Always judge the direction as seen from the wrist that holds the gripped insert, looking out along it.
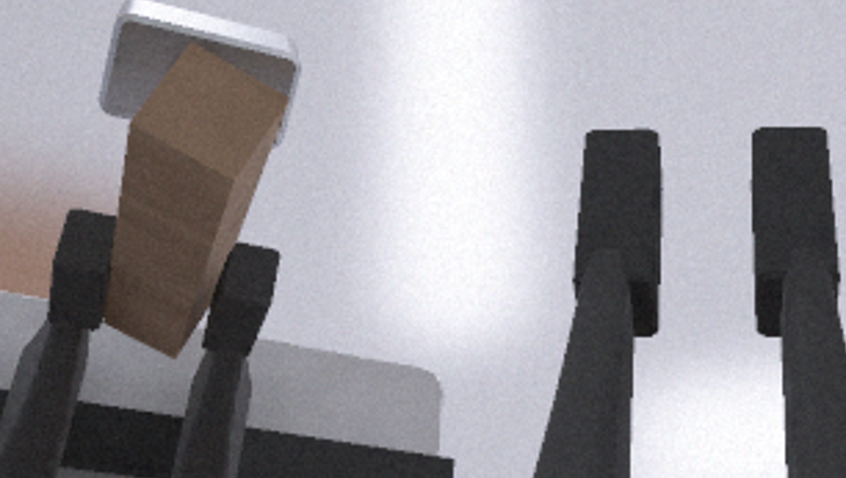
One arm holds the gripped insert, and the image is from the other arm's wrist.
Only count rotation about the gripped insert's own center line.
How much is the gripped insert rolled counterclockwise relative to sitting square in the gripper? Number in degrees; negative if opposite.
18.7
